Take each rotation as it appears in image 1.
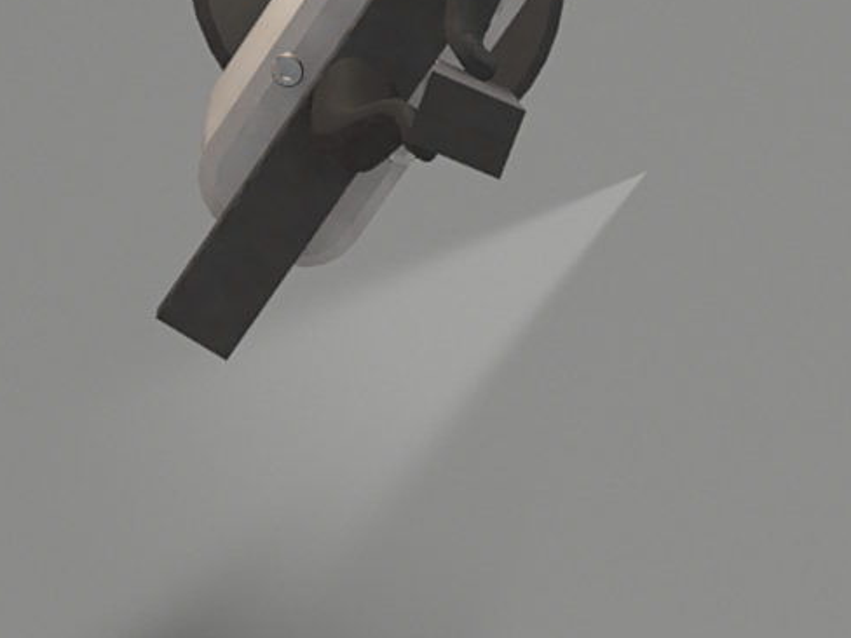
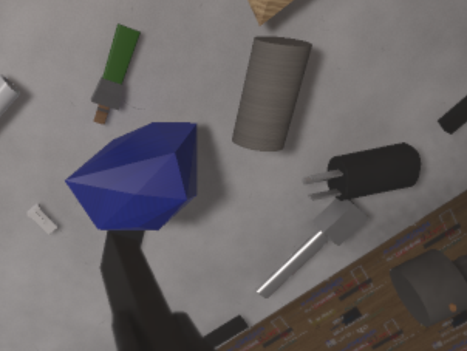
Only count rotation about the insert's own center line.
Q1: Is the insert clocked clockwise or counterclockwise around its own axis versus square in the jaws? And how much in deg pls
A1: 14 degrees counterclockwise
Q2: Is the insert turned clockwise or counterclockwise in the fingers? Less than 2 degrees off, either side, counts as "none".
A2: counterclockwise
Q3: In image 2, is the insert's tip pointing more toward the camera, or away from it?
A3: away
